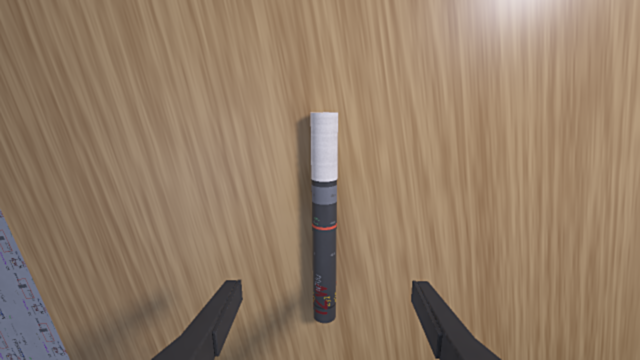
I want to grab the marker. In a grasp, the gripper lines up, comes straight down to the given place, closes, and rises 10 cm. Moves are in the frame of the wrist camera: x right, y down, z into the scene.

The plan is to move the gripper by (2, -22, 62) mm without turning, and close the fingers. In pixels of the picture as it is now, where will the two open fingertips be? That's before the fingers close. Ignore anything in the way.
(268, 221) and (385, 222)

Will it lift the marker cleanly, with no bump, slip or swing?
Yes
